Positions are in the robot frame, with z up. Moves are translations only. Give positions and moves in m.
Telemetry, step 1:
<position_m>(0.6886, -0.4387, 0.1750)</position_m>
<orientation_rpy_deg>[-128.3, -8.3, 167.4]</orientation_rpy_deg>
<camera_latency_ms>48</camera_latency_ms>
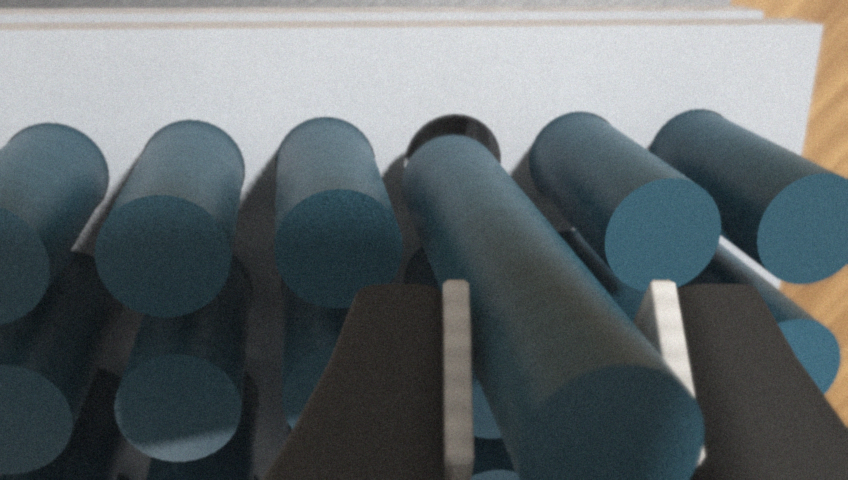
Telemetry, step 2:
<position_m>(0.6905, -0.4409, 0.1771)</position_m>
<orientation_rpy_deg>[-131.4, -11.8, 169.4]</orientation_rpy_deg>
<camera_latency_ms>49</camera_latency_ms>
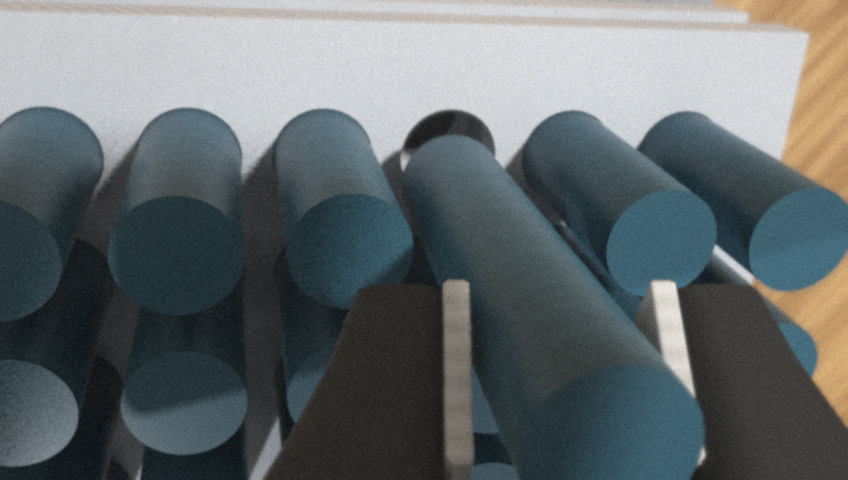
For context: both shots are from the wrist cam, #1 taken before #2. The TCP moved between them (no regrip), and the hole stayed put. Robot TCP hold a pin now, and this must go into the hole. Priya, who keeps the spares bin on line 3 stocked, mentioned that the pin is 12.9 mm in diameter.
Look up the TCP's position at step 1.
(0.6886, -0.4387, 0.1750)
